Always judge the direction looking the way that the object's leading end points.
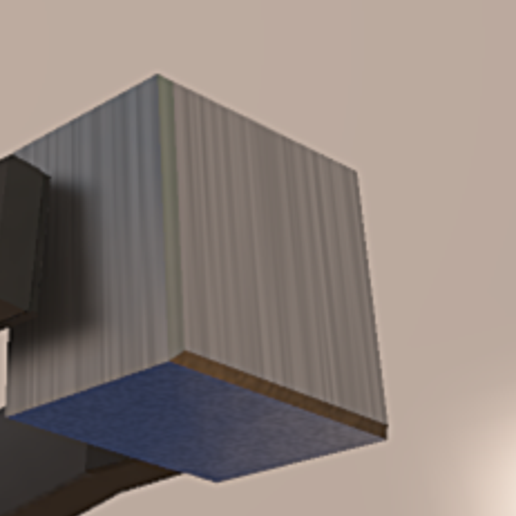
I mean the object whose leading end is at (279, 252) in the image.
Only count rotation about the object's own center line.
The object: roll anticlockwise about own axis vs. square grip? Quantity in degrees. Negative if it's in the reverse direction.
-6
